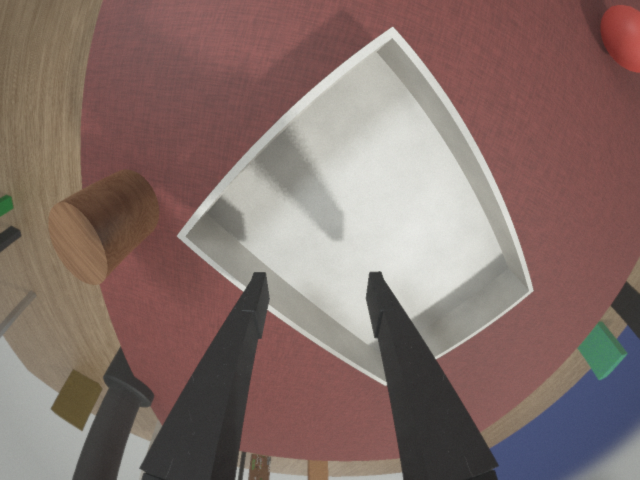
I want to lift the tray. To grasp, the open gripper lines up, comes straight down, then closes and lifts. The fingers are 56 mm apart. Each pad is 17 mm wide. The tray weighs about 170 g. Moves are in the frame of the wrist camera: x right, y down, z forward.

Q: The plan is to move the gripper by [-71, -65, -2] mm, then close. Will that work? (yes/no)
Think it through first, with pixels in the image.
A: Open fingertips: [162, 178] and [243, 171]
Their height above the table: 9 mm
Way in: a finger hits the tray at [240, 165].
Answer: no

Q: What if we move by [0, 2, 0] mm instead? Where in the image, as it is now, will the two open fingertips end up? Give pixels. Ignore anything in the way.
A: [268, 288] and [367, 288]

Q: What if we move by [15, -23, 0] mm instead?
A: [294, 245] and [393, 244]

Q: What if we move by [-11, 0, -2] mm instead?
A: [249, 286] and [348, 286]

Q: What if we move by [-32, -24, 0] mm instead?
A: [214, 243] and [309, 243]

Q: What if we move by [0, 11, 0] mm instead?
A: [268, 304] and [366, 303]

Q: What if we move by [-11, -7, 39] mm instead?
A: [263, 267] and [341, 267]

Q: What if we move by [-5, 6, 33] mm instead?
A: [270, 286] and [351, 286]
